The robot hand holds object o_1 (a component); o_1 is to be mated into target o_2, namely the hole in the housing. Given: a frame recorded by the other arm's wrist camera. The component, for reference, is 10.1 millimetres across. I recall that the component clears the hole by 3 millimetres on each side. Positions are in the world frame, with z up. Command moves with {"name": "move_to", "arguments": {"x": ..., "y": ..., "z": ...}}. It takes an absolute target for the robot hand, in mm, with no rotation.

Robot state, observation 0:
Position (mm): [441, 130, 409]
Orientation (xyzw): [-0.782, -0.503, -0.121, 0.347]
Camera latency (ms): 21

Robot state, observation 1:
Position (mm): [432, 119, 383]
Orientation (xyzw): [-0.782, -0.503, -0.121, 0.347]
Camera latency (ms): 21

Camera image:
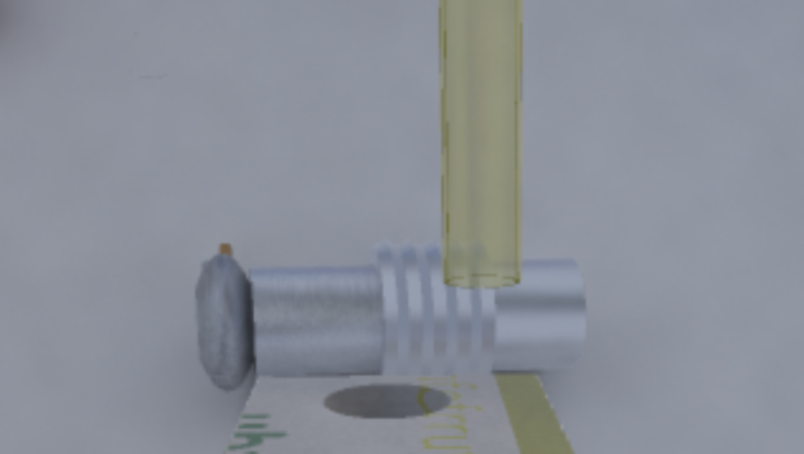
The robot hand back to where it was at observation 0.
{"name": "move_to", "arguments": {"x": 441, "y": 130, "z": 409}}
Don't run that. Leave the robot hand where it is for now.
{"name": "move_to", "arguments": {"x": 432, "y": 119, "z": 383}}
